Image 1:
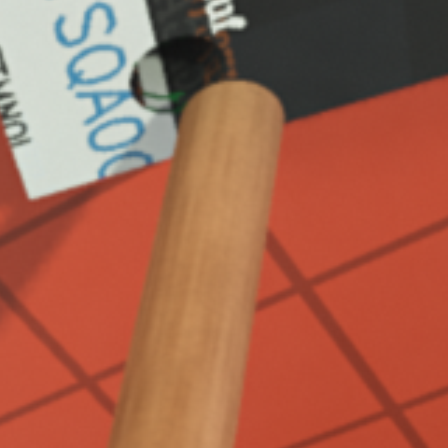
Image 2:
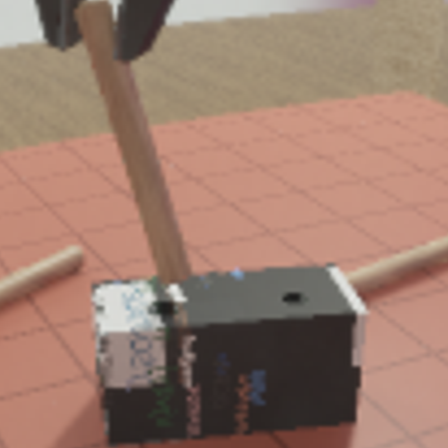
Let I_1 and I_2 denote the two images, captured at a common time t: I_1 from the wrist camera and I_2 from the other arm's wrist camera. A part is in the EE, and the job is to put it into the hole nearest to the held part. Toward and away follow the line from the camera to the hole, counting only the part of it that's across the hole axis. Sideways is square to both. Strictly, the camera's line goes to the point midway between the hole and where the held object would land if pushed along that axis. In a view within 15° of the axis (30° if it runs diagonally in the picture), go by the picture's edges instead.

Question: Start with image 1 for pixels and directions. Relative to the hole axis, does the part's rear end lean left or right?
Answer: Left
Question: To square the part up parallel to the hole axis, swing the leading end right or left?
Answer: Left
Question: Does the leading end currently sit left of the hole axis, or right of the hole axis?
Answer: Right
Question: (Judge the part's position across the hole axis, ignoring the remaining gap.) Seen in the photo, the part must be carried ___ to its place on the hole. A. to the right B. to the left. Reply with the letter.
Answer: B
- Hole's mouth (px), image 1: [177, 75]
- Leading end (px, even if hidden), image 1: [231, 119]
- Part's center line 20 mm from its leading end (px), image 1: [208, 241]
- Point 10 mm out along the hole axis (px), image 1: [191, 132]
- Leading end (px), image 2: [176, 277]
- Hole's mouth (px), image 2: [163, 309]
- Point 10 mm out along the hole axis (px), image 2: [162, 278]
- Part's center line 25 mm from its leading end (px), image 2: [152, 195]
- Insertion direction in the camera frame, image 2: [0.07, 0.82, 0.56]
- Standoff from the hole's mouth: 9.9 mm
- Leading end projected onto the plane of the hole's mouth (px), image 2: [176, 307]
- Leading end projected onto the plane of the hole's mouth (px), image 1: [217, 63]
